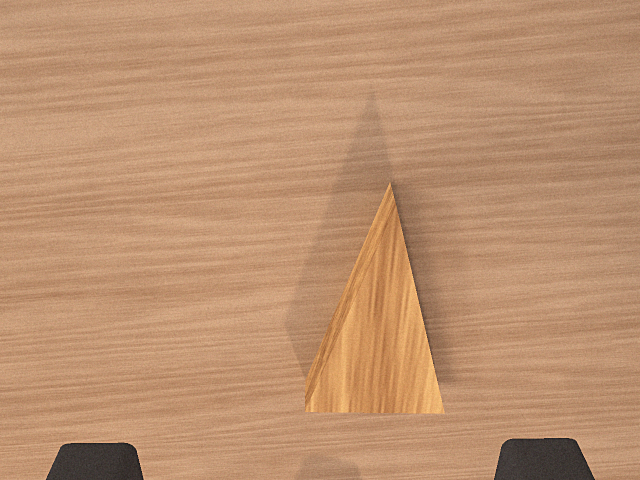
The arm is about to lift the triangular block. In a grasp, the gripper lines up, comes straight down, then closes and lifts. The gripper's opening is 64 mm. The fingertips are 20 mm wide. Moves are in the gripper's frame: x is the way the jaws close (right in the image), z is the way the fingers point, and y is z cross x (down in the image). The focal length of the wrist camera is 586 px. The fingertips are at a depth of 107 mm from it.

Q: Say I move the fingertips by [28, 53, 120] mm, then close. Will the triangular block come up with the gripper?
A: Yes
